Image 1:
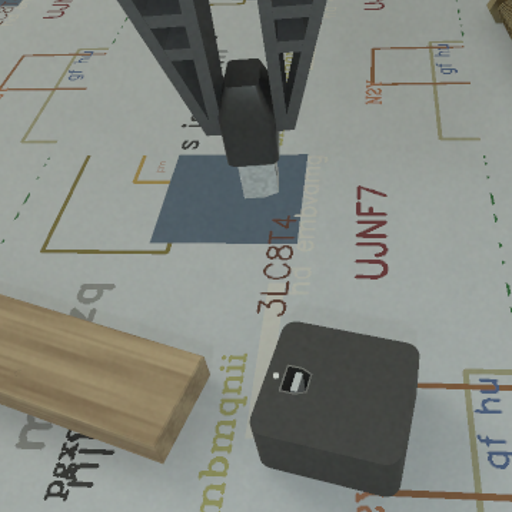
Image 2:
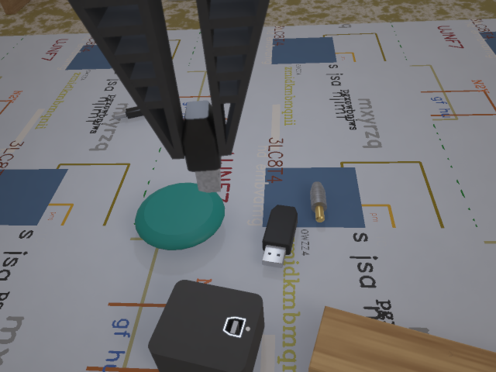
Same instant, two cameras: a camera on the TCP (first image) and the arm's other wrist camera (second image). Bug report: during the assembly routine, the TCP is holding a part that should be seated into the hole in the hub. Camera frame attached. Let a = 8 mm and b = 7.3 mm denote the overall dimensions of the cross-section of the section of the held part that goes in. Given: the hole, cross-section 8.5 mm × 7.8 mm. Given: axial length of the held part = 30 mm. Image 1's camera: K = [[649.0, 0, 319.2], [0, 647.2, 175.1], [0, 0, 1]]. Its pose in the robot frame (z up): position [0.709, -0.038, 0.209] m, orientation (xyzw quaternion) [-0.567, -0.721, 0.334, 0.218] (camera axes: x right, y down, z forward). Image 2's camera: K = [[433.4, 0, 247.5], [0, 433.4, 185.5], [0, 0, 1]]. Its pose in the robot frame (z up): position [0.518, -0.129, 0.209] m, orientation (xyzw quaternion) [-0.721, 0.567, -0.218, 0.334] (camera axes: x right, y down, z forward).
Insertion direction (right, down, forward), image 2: [0.06, 0.73, 0.68]
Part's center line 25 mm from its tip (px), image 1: x=246, y=92
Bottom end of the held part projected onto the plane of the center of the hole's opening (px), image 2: x=233, y=321
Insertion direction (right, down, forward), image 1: [0.06, 0.73, 0.68]

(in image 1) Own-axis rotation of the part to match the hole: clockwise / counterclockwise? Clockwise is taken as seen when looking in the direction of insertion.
Clockwise

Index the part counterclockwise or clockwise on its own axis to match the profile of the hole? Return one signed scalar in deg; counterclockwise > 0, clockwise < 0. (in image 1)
-17

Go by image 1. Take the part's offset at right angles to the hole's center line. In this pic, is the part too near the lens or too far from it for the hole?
Too near

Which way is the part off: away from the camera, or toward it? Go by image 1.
toward
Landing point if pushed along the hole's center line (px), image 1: x=297, y=388
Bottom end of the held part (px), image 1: x=262, y=185
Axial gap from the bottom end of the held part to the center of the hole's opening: 88.2 mm

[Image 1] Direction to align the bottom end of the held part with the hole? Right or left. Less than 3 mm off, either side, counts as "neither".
neither
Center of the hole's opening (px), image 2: x=234, y=326
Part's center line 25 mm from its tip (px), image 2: x=199, y=122
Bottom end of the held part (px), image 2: x=210, y=184
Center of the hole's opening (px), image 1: x=296, y=380
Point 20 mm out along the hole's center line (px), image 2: x=230, y=302

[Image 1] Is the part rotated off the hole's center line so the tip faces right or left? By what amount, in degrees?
0 degrees
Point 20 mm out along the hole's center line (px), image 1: x=290, y=345
